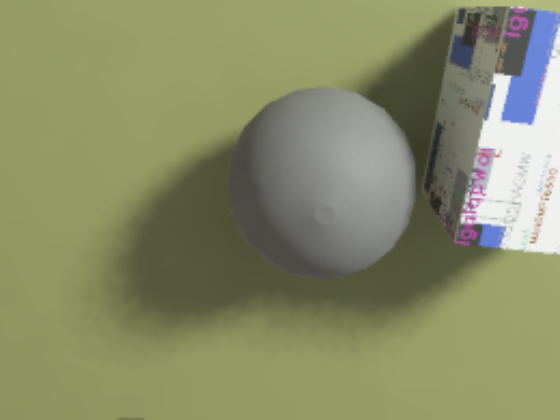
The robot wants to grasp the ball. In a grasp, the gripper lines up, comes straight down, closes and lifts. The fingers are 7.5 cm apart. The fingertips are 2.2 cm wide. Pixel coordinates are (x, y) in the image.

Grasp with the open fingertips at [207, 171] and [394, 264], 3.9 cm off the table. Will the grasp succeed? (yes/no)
yes
